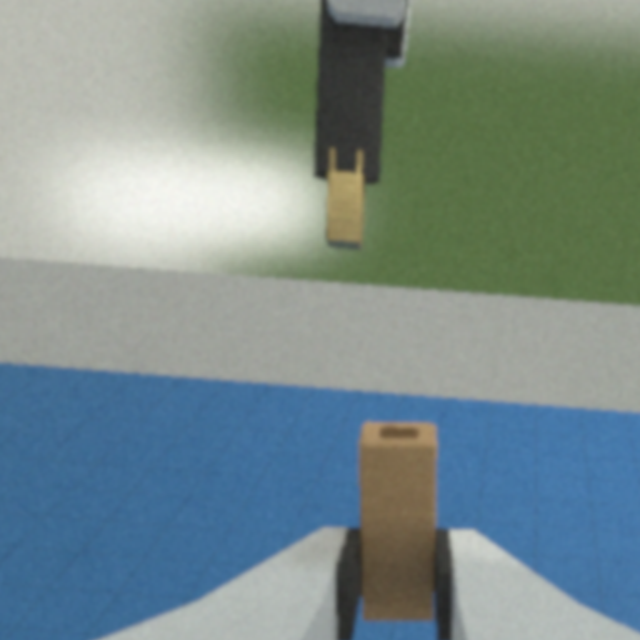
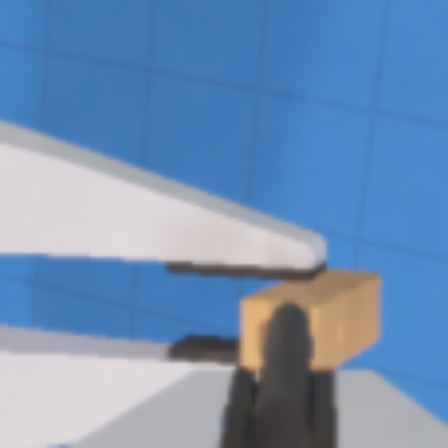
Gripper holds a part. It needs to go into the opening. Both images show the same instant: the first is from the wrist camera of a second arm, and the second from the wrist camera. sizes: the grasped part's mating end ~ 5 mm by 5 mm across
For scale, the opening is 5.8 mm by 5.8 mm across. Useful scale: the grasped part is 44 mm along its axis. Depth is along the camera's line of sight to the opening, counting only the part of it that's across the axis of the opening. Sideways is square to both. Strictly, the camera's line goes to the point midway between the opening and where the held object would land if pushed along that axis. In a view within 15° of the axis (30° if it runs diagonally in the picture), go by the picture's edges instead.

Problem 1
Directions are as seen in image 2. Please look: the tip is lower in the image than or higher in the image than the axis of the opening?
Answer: Higher
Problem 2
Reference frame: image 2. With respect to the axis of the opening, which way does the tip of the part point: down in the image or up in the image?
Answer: Up
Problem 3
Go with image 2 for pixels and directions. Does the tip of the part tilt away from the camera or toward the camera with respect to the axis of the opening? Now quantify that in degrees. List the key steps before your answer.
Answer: Tip at (290, 323)
30 mm back along its center line: (284, 400)
If it were straight, that would be at (178, 380)
The difference has a component of 74.9 px toward the camera
At about 9.21 px/mm, that's 74.9 / 9.21 = 8.1 mm
Its back end leans asin(8.1 / 30) = 16° that way, so its tip points away from the camera
=> Away, 16 degrees
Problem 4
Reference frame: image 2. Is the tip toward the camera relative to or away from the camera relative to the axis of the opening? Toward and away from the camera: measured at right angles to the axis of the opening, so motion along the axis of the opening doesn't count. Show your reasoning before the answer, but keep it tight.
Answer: Image 2: tip at (290, 323), opening at (277, 340)
Image 1: tip at (343, 244), opening at (398, 432)
Let g be the gap along the axis, d the offset away from image 2's camera, and s the offset downward in image 2
s ≈ -1.2 mm
In image 2 it looks -2.3 mm out along the axis: 0.42 g + 0.91 d + 0.01 s = -2.3
In image 1 it looks 26.7 mm out along the axis: 0.95 g - 0.26 d + 0.15 s = 26.7
Solving: g = 24.5 mm, d = -13.8 mm
=> Toward
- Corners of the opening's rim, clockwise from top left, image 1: (379, 426), (418, 427), (418, 439), (377, 438)
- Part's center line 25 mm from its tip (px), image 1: (351, 61)
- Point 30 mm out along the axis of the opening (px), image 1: (398, 210)
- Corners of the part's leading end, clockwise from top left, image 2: (269, 301), (312, 302), (312, 344), (269, 343)
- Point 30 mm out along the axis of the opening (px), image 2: (182, 390)
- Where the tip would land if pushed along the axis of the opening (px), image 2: (357, 289)
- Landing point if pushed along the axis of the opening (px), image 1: (348, 410)
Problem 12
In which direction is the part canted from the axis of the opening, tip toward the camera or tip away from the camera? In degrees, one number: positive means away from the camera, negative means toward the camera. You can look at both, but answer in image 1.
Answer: -20
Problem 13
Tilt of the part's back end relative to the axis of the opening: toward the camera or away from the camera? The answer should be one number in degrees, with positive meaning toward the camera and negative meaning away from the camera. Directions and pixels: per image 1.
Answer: -20
